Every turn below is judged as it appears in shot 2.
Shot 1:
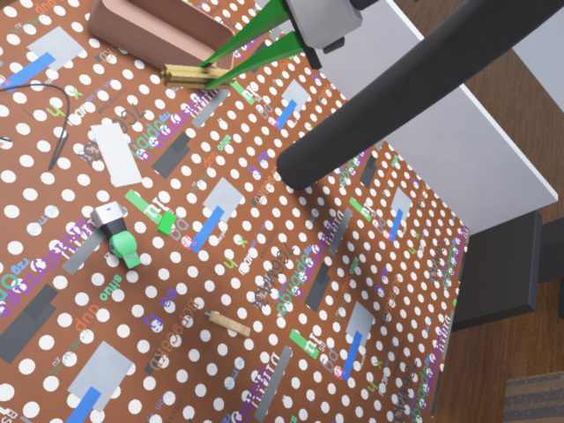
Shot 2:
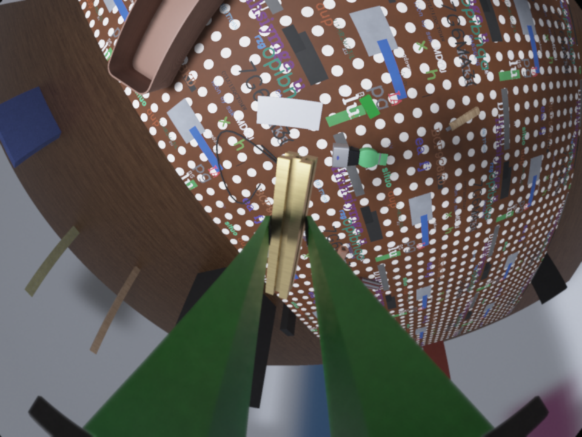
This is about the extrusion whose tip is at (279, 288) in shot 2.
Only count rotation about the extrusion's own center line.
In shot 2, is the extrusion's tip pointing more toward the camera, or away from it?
Away
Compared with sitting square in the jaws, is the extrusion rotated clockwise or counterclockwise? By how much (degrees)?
19 degrees clockwise
